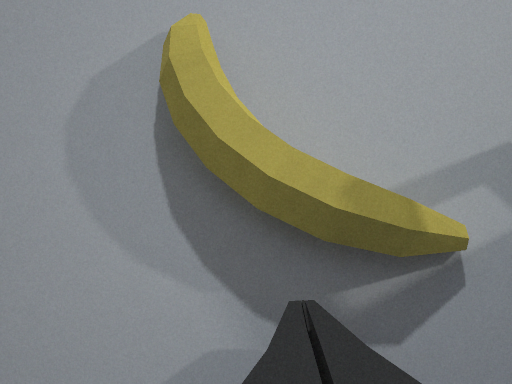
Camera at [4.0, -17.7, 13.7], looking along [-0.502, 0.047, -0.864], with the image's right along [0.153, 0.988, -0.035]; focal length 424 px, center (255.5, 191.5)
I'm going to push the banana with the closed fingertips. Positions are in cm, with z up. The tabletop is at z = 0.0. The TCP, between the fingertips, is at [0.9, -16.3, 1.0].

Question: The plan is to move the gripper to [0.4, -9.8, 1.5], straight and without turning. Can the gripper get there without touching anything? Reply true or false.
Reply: true
